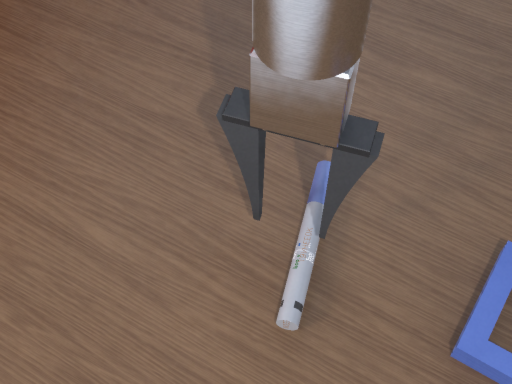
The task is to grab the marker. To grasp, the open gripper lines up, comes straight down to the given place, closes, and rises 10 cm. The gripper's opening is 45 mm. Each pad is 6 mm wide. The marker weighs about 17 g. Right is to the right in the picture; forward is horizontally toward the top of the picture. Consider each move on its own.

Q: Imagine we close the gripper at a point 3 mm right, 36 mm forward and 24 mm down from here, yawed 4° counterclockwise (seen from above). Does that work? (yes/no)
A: no

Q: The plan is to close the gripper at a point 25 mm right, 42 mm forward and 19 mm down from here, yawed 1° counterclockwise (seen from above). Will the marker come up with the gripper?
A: Yes

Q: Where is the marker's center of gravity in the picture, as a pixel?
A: [308, 239]
